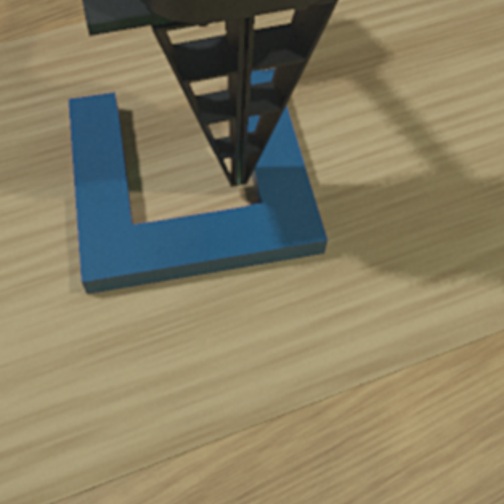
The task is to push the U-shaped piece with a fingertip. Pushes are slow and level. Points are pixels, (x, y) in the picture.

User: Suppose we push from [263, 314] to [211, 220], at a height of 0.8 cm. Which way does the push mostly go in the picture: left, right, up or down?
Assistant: up

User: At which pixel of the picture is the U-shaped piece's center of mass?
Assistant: [191, 187]

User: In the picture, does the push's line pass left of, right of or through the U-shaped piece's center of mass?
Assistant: Through it

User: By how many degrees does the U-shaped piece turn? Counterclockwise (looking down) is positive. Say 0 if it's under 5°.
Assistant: 0
